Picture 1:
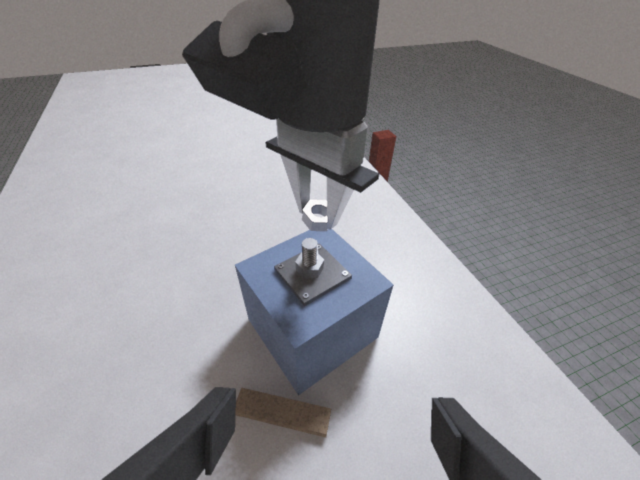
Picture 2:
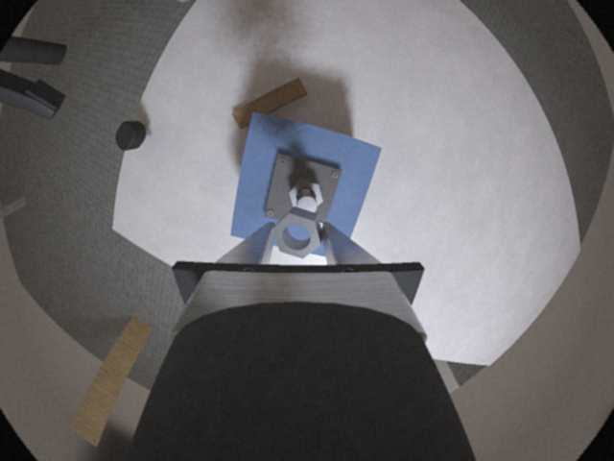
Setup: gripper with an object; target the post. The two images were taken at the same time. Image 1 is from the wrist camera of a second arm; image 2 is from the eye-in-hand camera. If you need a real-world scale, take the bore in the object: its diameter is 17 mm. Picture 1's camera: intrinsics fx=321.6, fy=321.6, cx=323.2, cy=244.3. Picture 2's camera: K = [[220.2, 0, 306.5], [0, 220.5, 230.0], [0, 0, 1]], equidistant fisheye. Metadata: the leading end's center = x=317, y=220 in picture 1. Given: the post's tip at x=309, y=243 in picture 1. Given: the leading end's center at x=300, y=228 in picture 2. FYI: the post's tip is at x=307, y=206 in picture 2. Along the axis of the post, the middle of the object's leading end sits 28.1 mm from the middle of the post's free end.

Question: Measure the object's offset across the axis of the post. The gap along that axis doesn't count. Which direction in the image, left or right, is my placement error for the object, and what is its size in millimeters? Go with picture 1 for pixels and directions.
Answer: Right, 7.2 mm

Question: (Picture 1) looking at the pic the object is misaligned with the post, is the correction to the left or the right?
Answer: to the left

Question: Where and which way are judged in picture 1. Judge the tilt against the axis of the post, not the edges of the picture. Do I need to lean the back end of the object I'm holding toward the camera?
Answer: No.

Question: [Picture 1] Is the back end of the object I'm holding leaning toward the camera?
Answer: Yes.

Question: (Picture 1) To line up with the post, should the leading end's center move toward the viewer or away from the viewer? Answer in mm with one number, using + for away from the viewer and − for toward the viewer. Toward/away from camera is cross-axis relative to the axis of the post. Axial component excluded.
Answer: -1.0
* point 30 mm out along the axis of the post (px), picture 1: x=309, y=219
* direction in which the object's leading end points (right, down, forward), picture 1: [-0.18, 0.60, 0.78]
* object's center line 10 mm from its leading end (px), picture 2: x=297, y=234
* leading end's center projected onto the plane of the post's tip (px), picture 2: x=300, y=213
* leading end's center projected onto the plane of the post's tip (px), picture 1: x=317, y=242
